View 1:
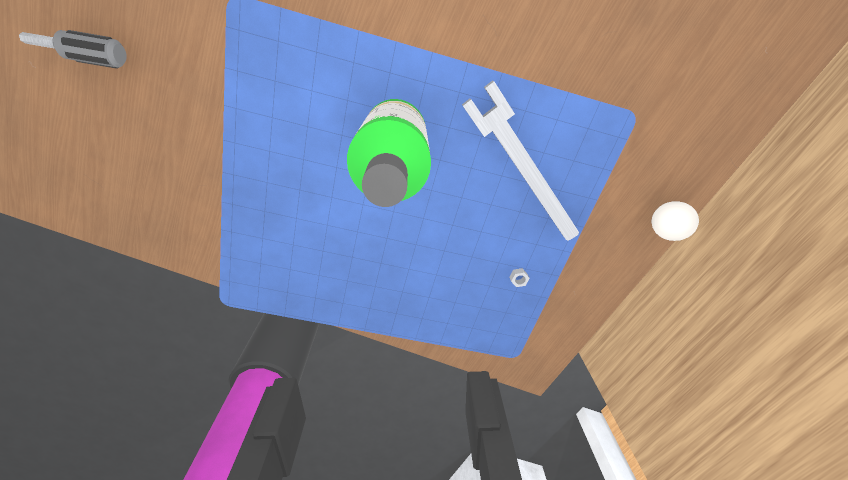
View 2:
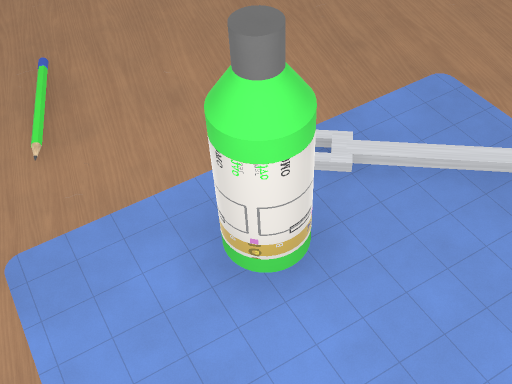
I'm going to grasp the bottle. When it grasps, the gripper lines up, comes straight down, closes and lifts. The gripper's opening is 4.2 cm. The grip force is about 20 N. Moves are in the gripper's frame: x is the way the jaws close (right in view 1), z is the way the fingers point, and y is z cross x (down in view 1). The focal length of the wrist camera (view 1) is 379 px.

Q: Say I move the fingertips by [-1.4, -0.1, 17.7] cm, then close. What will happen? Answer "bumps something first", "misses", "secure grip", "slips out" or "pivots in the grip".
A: secure grip

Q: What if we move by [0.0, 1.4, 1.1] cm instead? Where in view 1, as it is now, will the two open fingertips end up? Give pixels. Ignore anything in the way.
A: [319, 401] and [460, 396]

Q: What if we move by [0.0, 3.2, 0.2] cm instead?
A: [320, 467] and [460, 462]

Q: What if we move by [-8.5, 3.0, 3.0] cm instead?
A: [100, 393] and [217, 389]

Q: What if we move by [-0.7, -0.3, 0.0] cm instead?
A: [273, 389] and [439, 383]

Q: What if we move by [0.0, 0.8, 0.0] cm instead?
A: [308, 420] and [465, 414]
